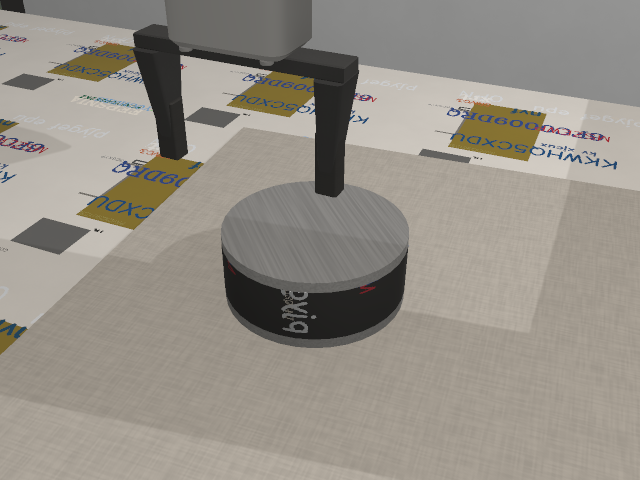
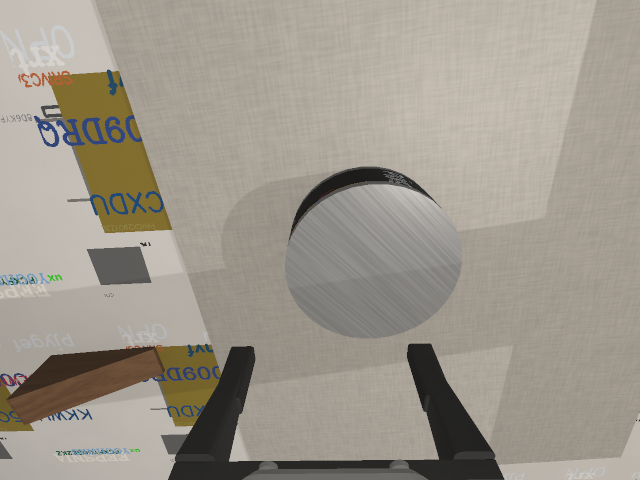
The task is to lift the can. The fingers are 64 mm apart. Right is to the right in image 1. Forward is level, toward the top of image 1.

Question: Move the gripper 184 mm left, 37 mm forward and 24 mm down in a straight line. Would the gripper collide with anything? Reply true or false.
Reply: false
